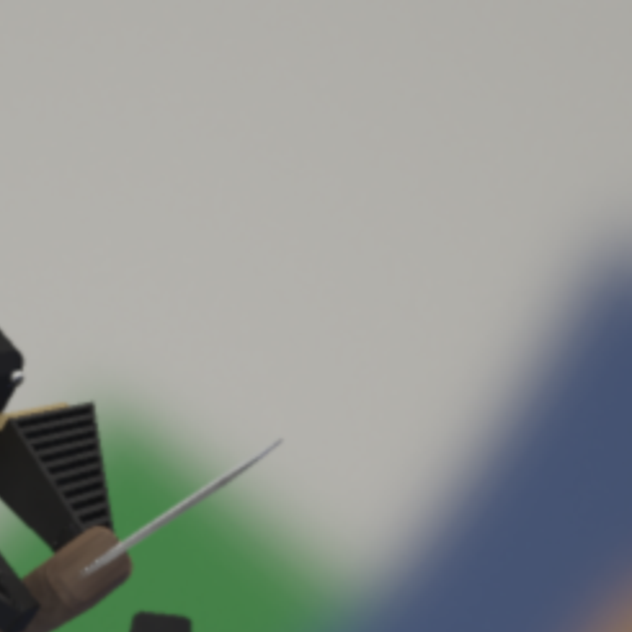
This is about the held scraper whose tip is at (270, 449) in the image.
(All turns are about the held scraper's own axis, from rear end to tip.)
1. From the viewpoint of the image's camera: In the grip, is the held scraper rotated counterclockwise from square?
Yes
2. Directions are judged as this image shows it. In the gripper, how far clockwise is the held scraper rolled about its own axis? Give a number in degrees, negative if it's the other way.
-12
